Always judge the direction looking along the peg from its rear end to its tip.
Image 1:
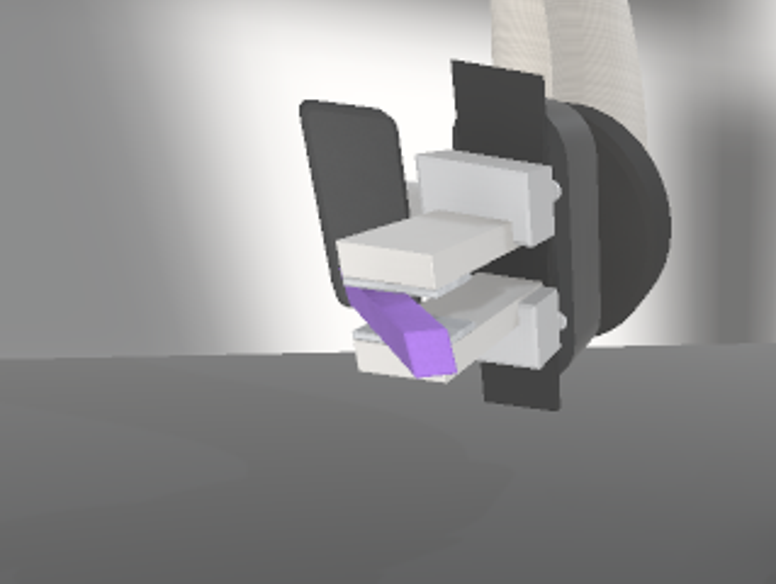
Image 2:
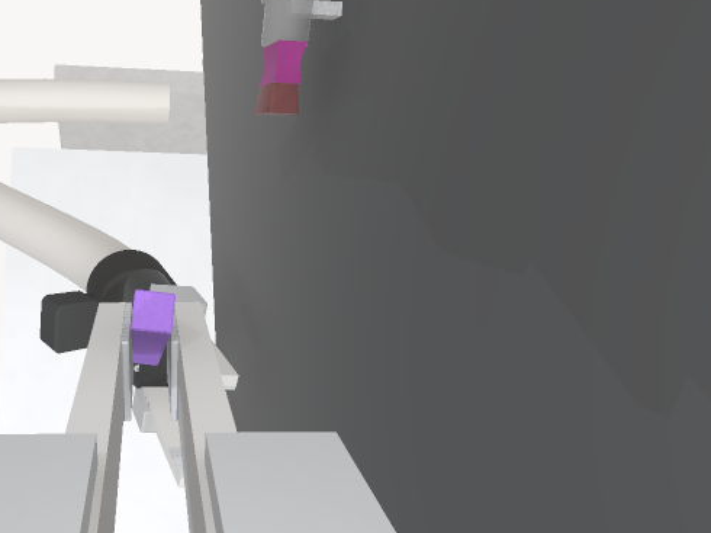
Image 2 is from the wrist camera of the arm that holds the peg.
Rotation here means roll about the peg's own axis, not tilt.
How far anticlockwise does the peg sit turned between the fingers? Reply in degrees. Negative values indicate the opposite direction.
-7
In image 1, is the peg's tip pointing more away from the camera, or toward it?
toward
